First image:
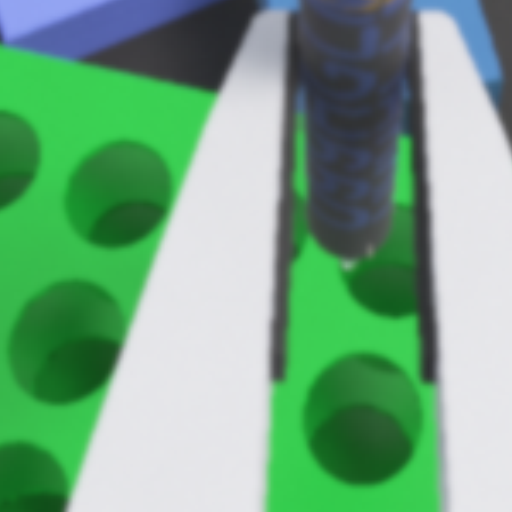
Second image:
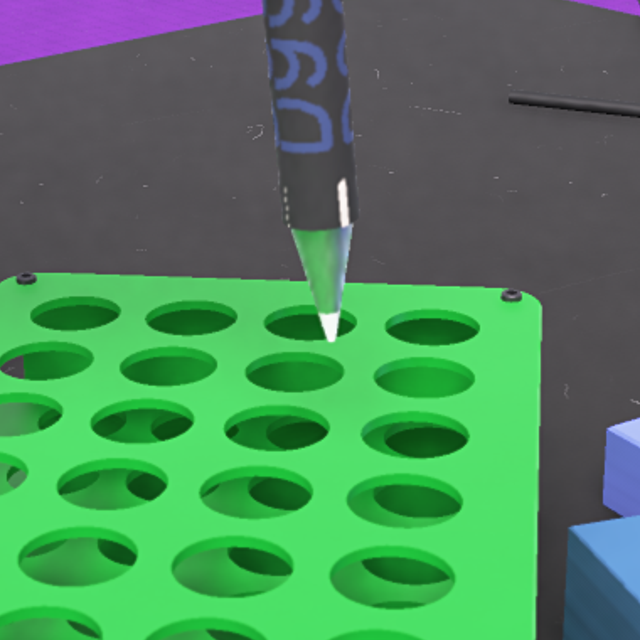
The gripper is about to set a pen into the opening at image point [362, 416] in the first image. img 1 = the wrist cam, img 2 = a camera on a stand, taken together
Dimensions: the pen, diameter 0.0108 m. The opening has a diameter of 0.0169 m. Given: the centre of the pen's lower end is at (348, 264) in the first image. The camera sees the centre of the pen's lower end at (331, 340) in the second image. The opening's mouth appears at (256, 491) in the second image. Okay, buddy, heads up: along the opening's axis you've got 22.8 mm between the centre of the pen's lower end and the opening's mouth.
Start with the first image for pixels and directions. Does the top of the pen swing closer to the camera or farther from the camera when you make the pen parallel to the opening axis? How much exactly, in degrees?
farther, 4°

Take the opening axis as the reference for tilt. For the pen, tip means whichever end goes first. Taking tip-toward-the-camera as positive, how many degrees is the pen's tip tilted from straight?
-4 degrees

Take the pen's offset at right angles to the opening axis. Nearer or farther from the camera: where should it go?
nearer

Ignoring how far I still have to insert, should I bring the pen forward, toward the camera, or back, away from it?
I should bring it forward.

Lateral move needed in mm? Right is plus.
2.6 mm

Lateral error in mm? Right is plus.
-2.6 mm
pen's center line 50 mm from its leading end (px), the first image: (352, 112)
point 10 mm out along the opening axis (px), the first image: (363, 392)
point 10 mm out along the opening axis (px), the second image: (254, 430)
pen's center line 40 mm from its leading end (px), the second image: (308, 71)
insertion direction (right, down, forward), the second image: [0.04, 0.92, 0.38]
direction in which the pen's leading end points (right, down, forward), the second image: [0.11, 0.92, 0.38]
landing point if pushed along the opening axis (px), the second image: (332, 481)
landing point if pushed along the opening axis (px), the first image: (347, 328)
